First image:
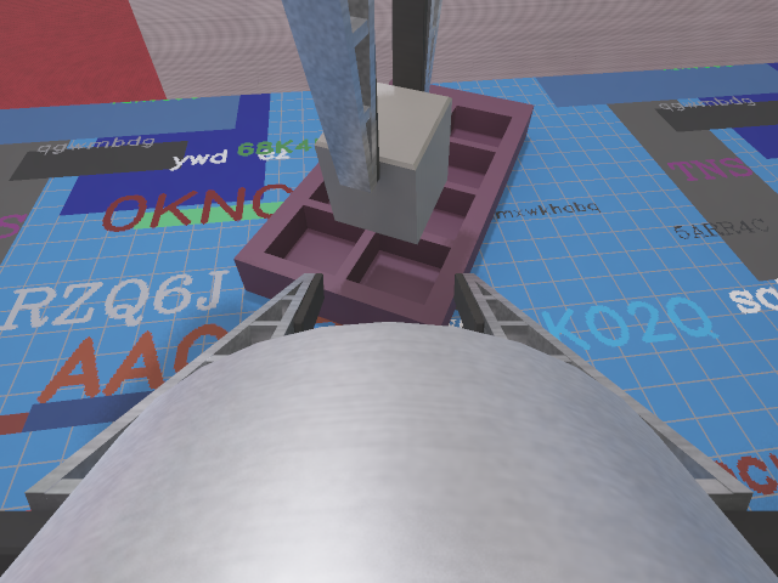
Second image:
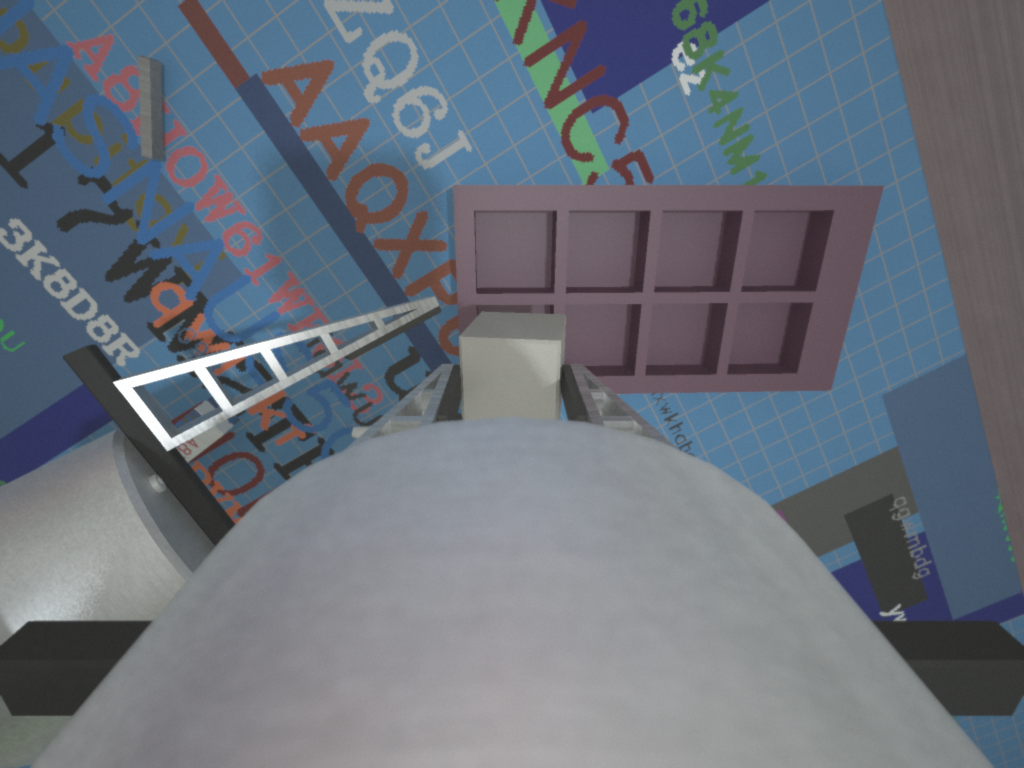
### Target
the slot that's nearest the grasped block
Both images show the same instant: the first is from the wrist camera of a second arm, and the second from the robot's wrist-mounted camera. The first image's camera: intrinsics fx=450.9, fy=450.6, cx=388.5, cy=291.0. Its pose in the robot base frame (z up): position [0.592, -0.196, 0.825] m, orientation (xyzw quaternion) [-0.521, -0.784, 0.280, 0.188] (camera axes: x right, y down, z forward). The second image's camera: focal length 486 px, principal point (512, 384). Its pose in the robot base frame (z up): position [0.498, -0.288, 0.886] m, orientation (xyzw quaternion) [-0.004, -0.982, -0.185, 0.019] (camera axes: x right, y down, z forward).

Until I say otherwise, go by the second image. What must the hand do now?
Tilt the grasped block's tail end 10° right and 2° away from the camera, pivoting on its leading end. Shift the grasped block 2.2 mm left and 3.5 mm away from the camera. Then push it straight in.
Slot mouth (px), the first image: (400, 263)
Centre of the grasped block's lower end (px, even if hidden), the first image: (392, 201)
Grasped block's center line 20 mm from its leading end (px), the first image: (387, 153)
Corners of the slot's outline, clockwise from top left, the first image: (379, 226), (451, 247), (424, 305), (345, 279)
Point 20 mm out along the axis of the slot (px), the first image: (401, 220)
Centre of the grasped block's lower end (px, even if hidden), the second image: (523, 352)
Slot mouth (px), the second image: (515, 342)
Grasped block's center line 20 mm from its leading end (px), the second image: (515, 373)
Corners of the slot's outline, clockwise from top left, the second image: (476, 305), (554, 304), (551, 376), (478, 377)
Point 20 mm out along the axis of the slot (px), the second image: (518, 358)
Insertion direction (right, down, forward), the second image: [-0.04, -0.36, 0.93]
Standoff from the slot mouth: 25.6 mm
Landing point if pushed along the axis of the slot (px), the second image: (519, 332)
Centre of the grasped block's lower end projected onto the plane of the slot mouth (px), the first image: (391, 257)
